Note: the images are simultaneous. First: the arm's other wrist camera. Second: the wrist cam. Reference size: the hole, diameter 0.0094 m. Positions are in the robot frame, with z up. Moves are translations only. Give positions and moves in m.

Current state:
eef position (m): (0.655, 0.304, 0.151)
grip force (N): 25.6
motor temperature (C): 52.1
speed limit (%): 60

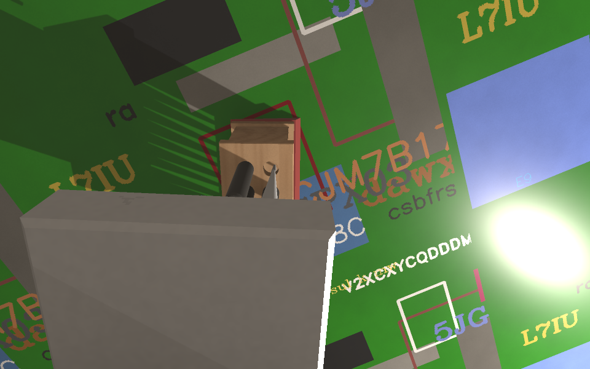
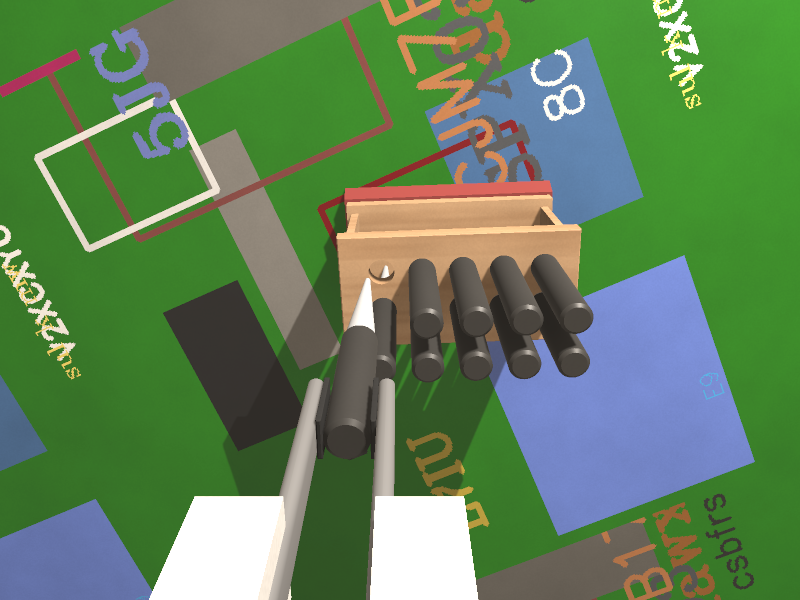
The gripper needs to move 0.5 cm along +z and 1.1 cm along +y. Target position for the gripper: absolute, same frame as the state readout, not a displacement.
(0.655, 0.315, 0.156)
